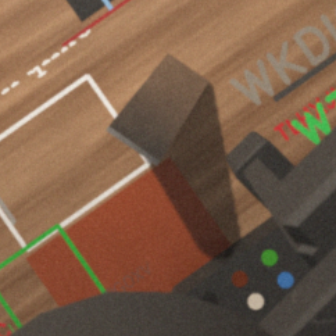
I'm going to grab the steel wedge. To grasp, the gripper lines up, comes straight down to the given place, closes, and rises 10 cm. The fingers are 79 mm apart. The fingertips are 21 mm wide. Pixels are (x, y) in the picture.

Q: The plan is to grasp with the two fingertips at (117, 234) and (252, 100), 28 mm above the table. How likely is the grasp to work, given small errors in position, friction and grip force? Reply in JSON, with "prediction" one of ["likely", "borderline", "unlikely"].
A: {"prediction": "unlikely"}
